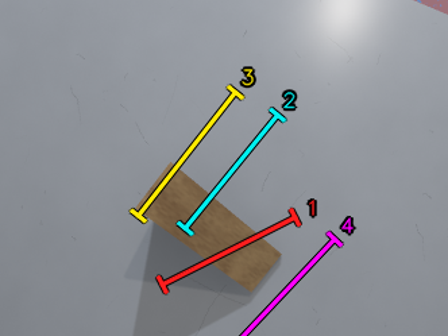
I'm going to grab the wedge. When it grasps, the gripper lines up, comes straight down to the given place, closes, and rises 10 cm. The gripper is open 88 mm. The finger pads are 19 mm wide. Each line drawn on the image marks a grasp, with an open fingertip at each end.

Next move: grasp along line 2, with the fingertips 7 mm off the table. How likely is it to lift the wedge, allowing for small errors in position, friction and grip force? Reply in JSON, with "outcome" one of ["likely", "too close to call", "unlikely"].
{"outcome": "unlikely"}
